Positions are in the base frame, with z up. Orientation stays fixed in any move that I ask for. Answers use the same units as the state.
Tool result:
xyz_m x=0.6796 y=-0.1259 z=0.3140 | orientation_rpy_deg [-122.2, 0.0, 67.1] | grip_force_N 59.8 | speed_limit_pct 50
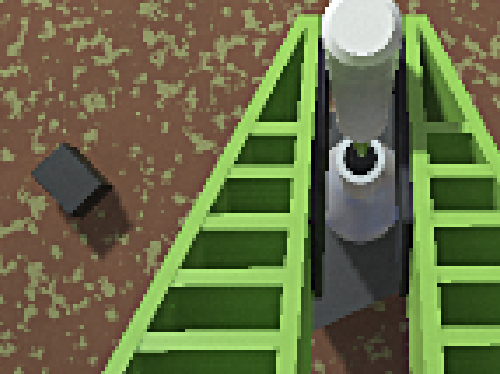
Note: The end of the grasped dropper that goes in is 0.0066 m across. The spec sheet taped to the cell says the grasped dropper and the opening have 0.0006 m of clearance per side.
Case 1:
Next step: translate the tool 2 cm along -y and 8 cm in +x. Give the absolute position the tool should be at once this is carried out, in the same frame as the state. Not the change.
x=0.7596 y=-0.1459 z=0.3140
